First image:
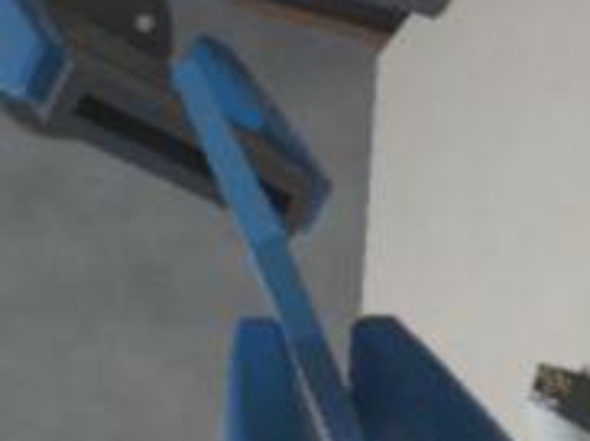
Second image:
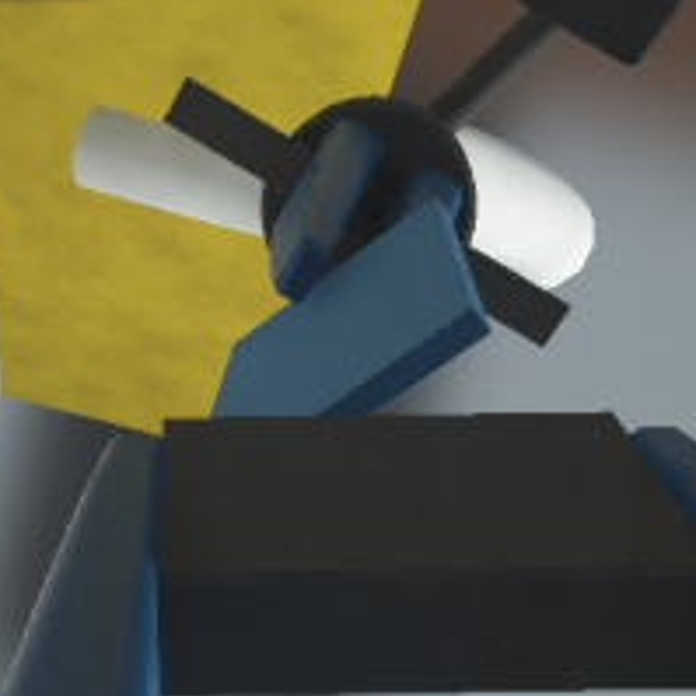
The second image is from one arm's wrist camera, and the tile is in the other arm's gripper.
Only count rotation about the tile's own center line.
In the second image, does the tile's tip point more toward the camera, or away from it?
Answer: Toward
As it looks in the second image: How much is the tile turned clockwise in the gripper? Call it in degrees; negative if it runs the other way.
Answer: +23
